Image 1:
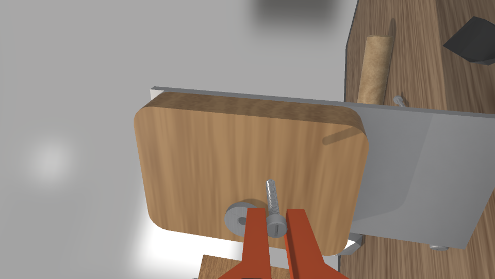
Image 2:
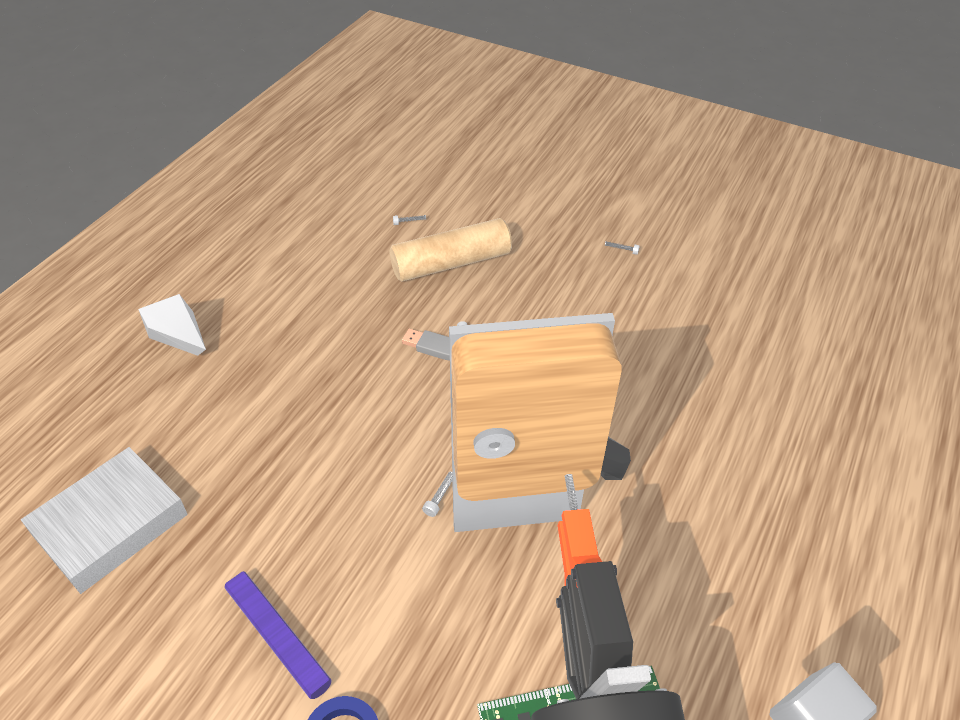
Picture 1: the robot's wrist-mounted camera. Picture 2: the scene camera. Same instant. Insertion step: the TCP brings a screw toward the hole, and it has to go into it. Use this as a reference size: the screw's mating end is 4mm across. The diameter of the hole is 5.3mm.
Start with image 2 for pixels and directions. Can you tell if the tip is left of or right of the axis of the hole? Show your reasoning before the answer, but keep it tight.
Tip at (568, 475), hole at (494, 446)
Gap along the axis ≈ 11.9 mm
Pushed straight in, it lands at (563, 455)
Its miss has a component of 65.8 px right
Scale that way ≈ 2.05 px/mm
Offset = 65.8 / 2.05 = 32.1 mm
Answer: right

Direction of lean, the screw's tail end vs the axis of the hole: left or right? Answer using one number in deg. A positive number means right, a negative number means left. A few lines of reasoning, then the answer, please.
Tip at (568, 475)
10 mm back along its center line: (571, 494)
If it were straight, that would be at (572, 492)
The difference has a component of 1.0 px left
At about 2.09 px/mm, that's 1.0 / 2.09 = 0.5 mm
Its tail end leans asin(0.5 / 10) = 3° that way, so its tip points right
Answer: -3

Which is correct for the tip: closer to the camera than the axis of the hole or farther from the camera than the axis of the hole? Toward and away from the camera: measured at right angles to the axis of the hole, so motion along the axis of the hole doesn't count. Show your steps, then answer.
Image 2: tip at (568, 475), hole at (494, 446)
Image 1: tip at (270, 182), hole at (243, 222)
Let g be the gap along the axis, d the offset away from image 2's camera, and s the offset to the right in image 2
s ≈ 32.1 mm
In image 2 it looks 19.8 mm out along the axis: 0.81 g + 0.58 d - 0.03 s = 19.8
In image 1 it looks 6.2 mm across the axis (right is positive): 0.93 d - 0.36 s = 6.2
Solving: g = 12.0 mm, d = 19.1 mm
Answer: farther

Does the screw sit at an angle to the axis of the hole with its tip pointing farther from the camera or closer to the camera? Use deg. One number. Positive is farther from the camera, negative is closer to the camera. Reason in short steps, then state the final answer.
If it were straight, the screw would be seen about 57° from end-on
It's seen about 69° from end-on
Its tail end leans 69 - 57 = 12° farther from the camera, so its tip points closer to the camera
Answer: -12
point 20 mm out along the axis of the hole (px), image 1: (234, 252)
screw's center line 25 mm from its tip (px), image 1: (275, 226)
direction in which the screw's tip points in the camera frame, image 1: [0.00, -0.48, 0.88]
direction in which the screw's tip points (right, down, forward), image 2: [-0.11, -0.86, 0.50]
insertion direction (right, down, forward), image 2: [-0.13, -0.74, 0.66]
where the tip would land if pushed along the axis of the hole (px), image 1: (273, 167)
